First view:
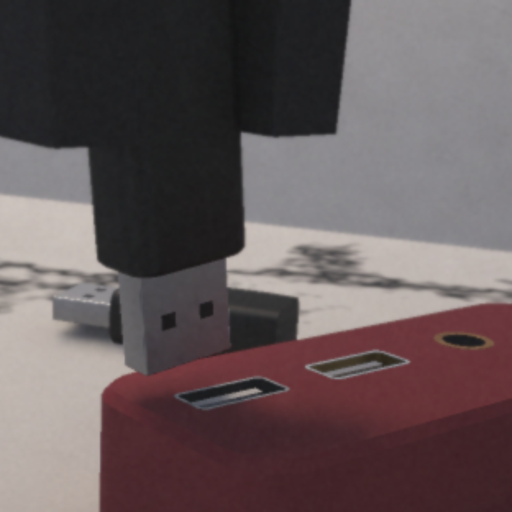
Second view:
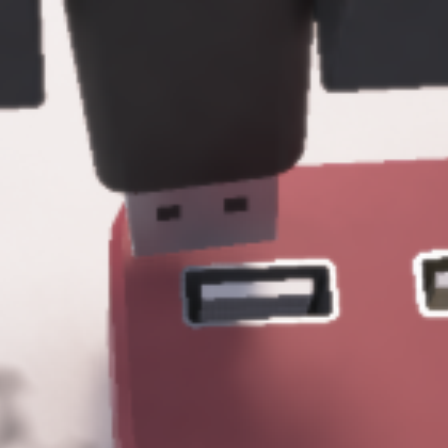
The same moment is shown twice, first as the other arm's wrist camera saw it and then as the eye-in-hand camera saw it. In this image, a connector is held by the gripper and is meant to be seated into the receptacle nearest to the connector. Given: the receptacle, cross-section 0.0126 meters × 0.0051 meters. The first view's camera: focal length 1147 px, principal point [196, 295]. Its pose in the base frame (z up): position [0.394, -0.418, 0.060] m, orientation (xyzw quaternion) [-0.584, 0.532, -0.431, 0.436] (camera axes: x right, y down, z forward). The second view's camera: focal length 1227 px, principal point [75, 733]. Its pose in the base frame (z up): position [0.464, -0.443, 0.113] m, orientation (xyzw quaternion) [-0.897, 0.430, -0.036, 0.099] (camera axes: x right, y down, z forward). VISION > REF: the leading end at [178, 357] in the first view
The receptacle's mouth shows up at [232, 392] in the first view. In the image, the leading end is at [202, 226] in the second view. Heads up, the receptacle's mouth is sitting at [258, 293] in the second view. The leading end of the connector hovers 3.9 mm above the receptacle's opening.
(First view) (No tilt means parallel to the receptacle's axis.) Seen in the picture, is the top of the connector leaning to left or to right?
left
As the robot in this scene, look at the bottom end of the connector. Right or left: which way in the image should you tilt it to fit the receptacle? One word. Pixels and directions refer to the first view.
left
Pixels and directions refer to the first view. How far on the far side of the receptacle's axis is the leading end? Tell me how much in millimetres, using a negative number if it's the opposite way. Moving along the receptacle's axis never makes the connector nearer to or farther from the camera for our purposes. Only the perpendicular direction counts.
+0.1
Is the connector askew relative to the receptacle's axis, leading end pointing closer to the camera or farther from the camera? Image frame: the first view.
Farther
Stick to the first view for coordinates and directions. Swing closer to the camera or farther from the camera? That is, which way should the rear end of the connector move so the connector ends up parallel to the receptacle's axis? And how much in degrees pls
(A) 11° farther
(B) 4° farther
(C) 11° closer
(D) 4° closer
B
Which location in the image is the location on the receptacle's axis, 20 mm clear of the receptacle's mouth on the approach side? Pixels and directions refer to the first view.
[241, 221]
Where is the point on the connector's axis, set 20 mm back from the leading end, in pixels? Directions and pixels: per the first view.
[167, 186]
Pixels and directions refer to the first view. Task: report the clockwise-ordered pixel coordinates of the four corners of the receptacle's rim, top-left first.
[175, 395], [259, 377], [288, 389], [203, 409]
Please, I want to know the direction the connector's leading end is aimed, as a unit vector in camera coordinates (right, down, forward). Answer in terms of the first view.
[0.05, 0.95, 0.32]
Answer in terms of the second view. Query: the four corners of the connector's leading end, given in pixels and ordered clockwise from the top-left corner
[130, 211], [273, 194], [277, 242], [133, 259]
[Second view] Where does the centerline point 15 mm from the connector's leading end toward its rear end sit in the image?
[195, 101]
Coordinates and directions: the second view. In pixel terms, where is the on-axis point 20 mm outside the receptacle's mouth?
[294, 134]
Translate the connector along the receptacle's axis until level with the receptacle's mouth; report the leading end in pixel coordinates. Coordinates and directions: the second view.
[199, 253]
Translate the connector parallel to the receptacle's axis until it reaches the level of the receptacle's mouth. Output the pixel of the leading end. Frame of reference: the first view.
[177, 389]
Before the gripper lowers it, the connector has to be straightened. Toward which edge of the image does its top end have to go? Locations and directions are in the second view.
Right
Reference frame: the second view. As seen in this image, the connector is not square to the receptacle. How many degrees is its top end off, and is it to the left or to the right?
7 degrees, to the left
